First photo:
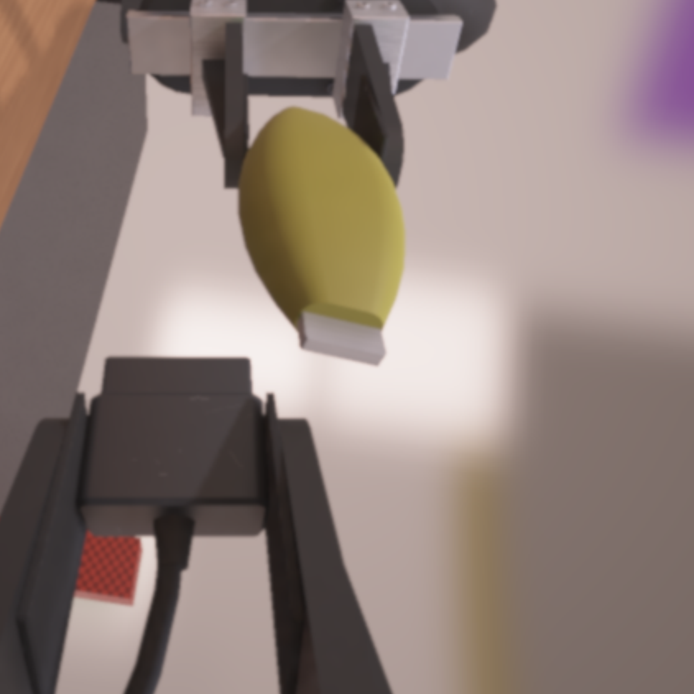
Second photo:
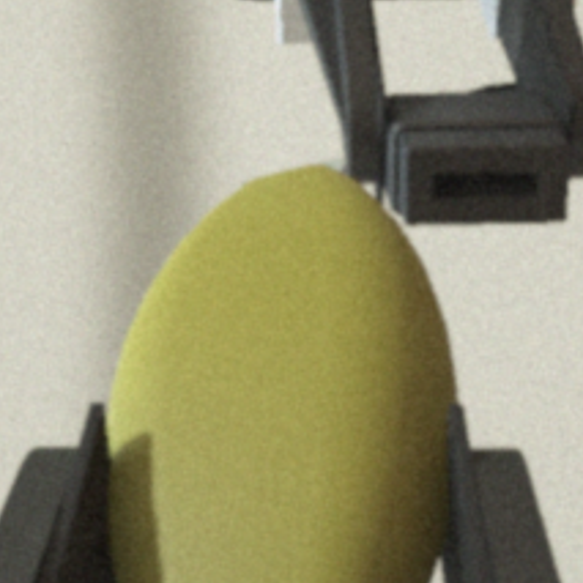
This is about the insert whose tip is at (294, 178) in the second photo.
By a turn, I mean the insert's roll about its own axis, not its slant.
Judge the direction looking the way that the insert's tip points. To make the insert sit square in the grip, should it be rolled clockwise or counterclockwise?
clockwise

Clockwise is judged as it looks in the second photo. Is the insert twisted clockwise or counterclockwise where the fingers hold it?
counterclockwise
